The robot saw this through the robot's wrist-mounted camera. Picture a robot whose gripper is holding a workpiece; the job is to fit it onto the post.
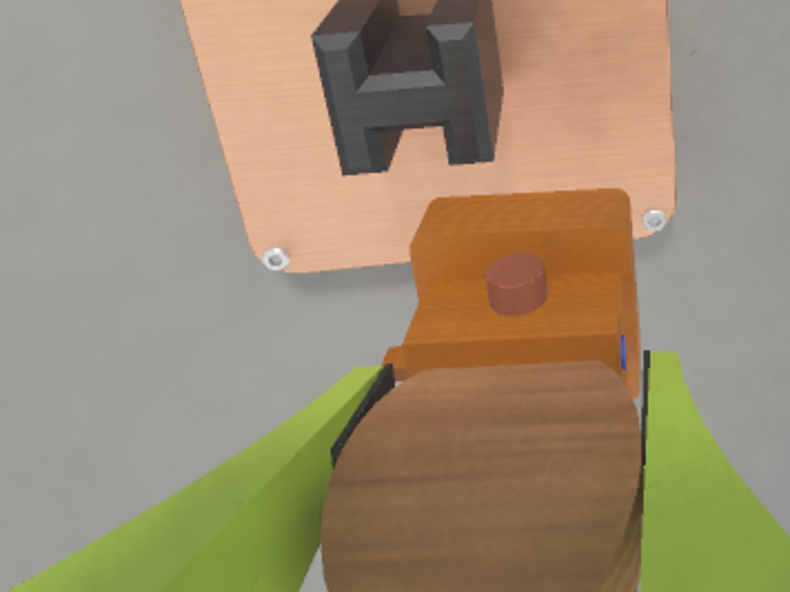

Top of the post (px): (404, 106)
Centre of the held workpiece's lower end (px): (538, 277)
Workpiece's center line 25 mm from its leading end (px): (516, 385)
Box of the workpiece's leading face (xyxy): [425, 186, 641, 360]
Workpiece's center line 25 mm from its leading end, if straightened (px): (534, 388)

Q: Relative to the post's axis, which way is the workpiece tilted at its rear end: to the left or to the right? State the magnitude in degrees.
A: 6° left

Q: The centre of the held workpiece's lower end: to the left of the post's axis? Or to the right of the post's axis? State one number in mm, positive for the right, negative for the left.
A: 26

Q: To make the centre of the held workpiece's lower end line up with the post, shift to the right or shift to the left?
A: Left

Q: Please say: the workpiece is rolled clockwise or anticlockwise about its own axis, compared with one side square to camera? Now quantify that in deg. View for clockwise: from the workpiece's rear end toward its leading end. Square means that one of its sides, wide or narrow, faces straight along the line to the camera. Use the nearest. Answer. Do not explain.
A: 15° anticlockwise

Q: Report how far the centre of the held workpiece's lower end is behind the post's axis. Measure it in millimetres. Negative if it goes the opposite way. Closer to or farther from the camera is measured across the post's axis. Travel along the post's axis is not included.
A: 21

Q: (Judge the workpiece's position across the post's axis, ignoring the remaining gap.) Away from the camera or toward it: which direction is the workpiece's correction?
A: Toward the camera.
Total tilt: 6°
